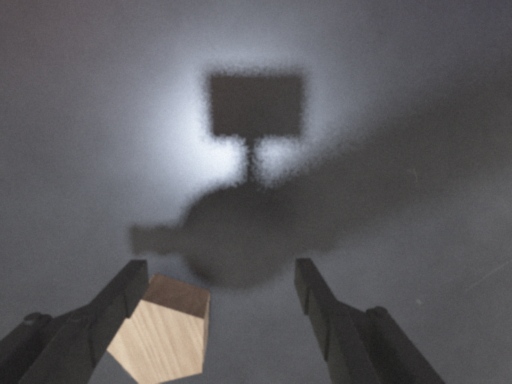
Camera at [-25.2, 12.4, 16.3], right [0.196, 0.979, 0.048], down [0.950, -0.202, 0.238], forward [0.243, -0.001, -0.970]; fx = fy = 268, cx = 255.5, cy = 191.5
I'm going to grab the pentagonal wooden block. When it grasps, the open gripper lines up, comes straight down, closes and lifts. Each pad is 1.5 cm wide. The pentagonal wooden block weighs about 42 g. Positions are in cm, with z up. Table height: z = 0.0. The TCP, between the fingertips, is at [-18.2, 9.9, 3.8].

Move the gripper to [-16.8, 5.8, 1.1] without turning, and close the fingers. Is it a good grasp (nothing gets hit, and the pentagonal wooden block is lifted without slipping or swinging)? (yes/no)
no

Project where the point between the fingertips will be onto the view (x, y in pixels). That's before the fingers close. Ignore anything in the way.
[167, 281]
